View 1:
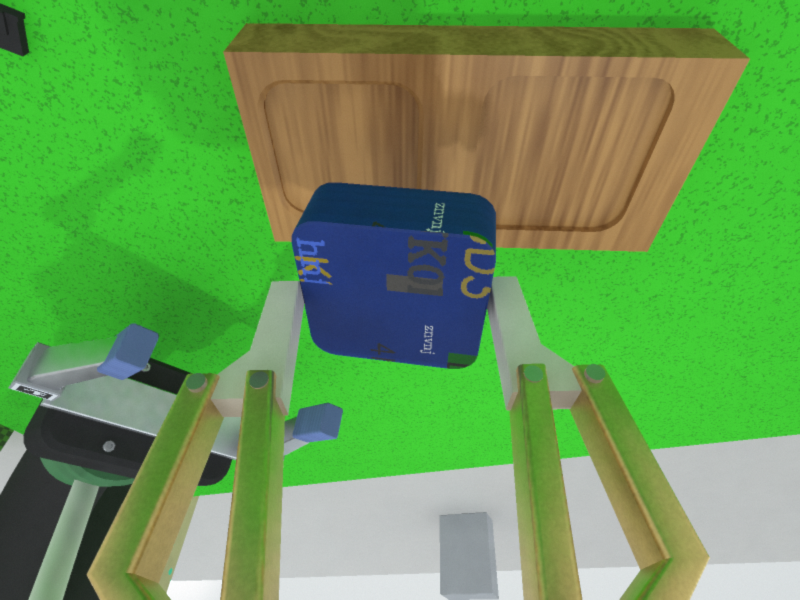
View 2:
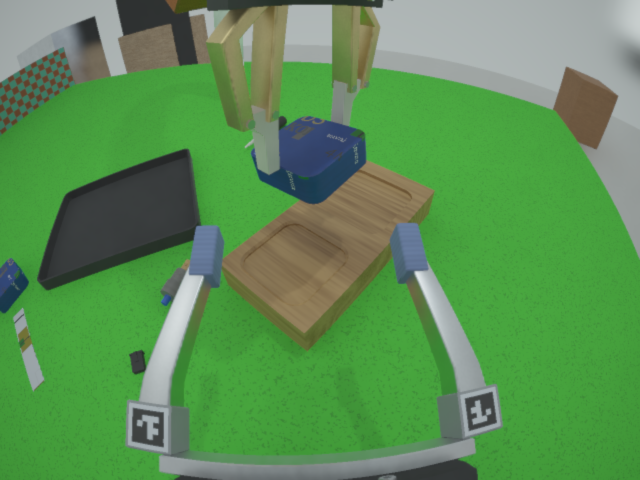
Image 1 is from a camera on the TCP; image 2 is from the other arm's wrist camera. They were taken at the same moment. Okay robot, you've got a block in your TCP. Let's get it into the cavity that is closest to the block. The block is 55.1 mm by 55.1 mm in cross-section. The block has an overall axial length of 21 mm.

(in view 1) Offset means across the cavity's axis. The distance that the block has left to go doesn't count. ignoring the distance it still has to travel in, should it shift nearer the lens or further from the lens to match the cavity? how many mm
further from the lens, 7 mm

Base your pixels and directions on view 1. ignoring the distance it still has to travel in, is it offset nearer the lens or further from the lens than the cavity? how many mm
nearer the lens, 7 mm

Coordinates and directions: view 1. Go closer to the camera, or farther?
Farther.

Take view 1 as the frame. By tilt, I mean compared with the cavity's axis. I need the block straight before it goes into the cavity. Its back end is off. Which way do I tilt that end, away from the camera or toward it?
Away from the camera.

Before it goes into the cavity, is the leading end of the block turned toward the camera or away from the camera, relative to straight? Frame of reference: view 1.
away

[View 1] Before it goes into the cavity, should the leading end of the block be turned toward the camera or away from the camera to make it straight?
toward

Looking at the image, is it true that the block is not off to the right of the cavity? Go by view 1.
No

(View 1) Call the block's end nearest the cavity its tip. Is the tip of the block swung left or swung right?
It's swung right.

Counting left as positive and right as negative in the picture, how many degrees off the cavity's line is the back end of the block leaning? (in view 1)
6.4°
